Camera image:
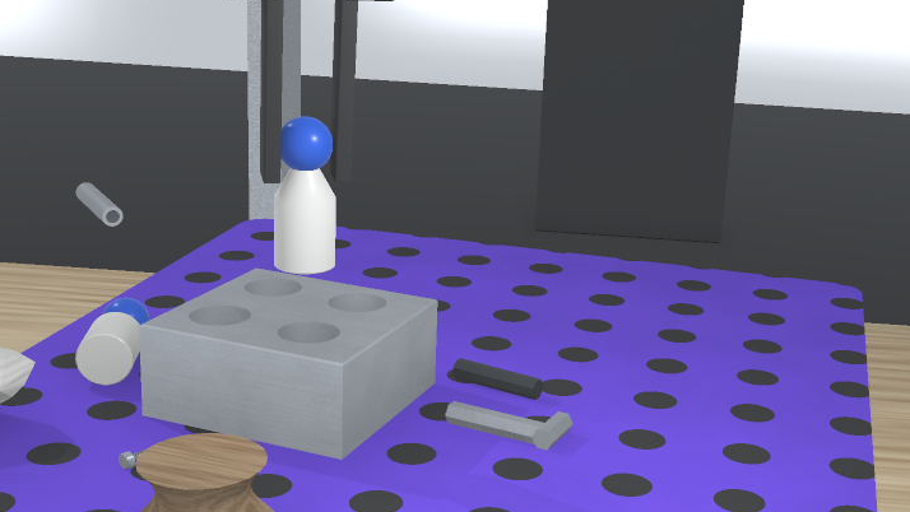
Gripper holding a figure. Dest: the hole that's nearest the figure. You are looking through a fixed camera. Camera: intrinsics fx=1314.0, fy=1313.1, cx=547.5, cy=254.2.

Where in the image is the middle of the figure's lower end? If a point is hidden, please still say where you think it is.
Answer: (304, 265)
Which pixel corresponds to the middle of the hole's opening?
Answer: (308, 332)
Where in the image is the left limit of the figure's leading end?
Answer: (275, 265)
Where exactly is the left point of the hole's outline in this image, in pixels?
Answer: (277, 332)
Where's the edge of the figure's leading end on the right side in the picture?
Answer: (333, 265)
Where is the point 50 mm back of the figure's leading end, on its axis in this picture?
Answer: (305, 129)
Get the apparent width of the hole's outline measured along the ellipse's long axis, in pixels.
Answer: 62 px
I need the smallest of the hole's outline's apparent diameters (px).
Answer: 22 px
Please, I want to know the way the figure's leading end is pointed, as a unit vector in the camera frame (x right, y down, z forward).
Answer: [-0.06, 0.96, 0.29]
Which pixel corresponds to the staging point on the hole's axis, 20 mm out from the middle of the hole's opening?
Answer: (309, 280)
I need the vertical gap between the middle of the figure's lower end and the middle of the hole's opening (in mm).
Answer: 26.0 mm
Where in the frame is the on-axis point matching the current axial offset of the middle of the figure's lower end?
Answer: (309, 264)
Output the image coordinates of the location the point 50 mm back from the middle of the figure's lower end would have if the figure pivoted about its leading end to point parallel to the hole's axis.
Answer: (305, 129)
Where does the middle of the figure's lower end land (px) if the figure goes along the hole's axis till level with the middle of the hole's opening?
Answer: (304, 333)
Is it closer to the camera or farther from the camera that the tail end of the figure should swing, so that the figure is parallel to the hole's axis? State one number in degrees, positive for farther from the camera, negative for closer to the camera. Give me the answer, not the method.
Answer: 0
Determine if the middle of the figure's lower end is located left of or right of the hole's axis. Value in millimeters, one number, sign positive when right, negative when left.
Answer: -1.5
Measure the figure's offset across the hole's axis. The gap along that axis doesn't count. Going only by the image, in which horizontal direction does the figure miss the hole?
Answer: Leftward
